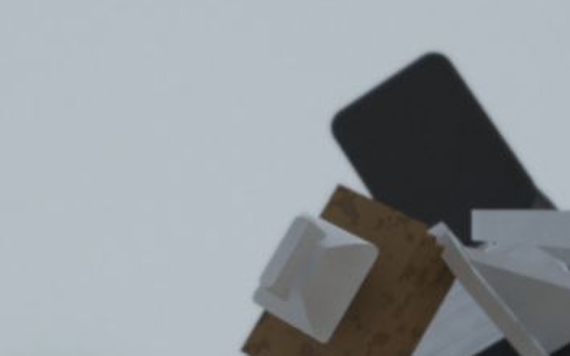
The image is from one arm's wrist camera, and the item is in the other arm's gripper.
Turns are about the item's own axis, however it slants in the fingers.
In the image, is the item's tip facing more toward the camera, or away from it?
Toward
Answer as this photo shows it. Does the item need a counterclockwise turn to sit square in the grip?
No
